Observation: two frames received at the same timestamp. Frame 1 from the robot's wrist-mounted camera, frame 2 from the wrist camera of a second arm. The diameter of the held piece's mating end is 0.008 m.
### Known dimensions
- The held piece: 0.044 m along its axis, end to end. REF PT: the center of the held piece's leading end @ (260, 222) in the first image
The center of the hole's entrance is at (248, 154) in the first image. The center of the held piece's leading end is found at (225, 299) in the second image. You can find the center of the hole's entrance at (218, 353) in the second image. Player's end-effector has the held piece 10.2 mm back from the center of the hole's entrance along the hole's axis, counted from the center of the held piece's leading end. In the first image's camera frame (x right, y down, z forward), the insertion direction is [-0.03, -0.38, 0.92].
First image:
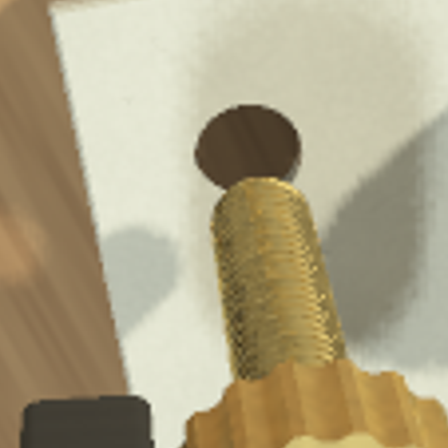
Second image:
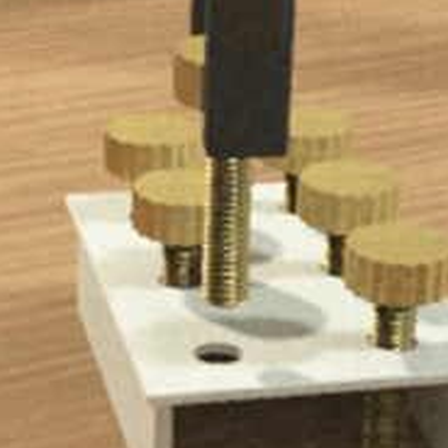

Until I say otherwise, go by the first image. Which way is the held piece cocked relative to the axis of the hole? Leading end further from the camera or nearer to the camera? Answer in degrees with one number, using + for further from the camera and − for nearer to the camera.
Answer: 0

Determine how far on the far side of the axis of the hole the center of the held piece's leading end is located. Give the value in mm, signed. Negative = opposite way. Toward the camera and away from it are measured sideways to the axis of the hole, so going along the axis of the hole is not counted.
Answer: 0.9

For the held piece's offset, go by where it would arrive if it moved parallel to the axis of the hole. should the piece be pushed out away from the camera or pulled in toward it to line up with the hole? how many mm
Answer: pulled in toward the camera, 0.9 mm

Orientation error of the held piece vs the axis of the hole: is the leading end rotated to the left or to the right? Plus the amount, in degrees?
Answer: 0°
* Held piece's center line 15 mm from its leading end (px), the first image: (280, 320)
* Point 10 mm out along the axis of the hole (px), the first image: (259, 210)
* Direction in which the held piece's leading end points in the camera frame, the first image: [-0.03, -0.38, 0.92]
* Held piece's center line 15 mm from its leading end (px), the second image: (228, 218)
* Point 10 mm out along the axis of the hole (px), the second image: (220, 301)
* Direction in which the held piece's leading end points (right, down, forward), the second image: [-0.03, 0.89, 0.46]
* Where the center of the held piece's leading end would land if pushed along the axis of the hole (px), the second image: (223, 353)
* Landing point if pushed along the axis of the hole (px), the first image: (249, 164)

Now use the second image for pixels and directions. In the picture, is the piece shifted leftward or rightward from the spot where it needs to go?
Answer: It's shifted rightward.

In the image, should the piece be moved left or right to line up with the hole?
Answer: Left
